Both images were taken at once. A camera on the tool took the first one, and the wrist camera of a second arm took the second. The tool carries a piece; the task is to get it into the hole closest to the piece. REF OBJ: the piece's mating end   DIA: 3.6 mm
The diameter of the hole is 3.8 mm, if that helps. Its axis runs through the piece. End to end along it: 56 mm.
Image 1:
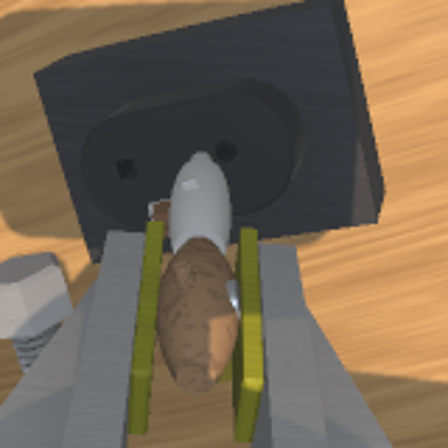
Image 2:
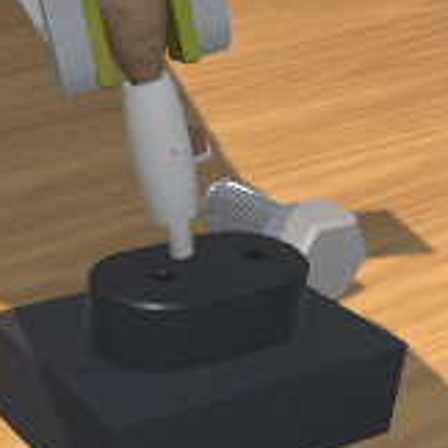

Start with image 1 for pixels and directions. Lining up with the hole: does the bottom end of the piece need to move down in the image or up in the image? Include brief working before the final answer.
Tip at [201, 161], hole at [226, 151]
Gap along the axis ≈ 3.2 mm
Pushed straight in, it lands at [206, 155]
Its miss has a component of 5.9 px down in the image
Scale that way ≈ 5.74 px/mm
Offset = 5.9 / 5.74 = 1.0 mm
So: Up
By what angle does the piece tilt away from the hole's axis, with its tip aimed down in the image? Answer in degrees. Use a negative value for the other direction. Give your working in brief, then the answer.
Tip at [201, 161]
50 mm back along its center line: [196, 348]
If it were straight, that would be at [86, 292]
The difference has a component of 48.6 px down in the image
At about 7.55 px/mm, that's 48.6 / 7.55 = 6.4 mm
Its tail end leans asin(6.4 / 50) = 7° that way, so its tip points up in the image
So: -7
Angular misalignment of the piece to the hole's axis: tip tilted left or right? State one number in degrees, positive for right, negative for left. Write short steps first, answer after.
Tip at [201, 161]
50 mm back along its center line: [196, 348]
If it were straight, that would be at [86, 292]
The difference has a component of 104.7 px right
At about 8.2 px/mm, that's 104.7 / 8.2 = 12.8 mm
Its tail end leans asin(12.8 / 50) = 15° that way, so its tip points left
So: -15
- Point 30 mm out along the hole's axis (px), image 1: [172, 216]
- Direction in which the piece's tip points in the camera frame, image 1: [0.03, -0.53, 0.85]
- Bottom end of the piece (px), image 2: [182, 254]
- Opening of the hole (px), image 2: [162, 276]
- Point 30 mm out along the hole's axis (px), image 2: [181, 87]
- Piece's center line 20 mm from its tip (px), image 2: [156, 131]
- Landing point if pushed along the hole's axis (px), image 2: [180, 272]
